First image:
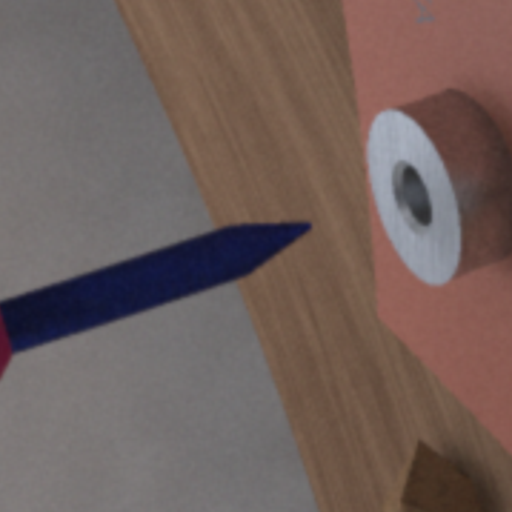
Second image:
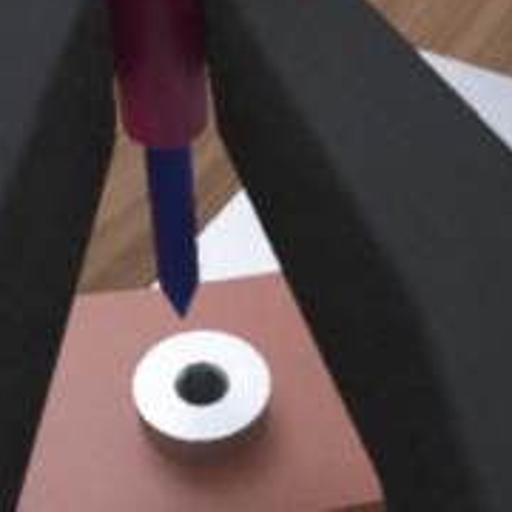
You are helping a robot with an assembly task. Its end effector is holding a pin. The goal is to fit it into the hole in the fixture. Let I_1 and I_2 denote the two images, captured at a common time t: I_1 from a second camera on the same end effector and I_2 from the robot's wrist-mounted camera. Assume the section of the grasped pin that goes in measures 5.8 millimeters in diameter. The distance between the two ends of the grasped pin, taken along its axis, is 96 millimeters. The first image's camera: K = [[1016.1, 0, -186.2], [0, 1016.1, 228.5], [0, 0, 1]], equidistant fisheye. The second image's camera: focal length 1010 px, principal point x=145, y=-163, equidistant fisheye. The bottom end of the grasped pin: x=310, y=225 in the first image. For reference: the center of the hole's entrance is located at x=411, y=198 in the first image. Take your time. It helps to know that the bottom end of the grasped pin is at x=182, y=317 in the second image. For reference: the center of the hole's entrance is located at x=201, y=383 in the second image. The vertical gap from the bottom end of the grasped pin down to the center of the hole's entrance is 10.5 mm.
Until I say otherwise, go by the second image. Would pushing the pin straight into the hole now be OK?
No. Shift the pin 2 mm right and 5 mm closer to the camera. Then guide it straight in.
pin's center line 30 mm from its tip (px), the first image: x=53, y=312
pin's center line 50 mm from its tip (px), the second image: x=157, y=32
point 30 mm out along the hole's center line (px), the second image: x=192, y=250
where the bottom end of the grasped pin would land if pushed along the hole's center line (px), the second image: x=185, y=359
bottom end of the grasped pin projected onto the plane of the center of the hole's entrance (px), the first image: x=390, y=196
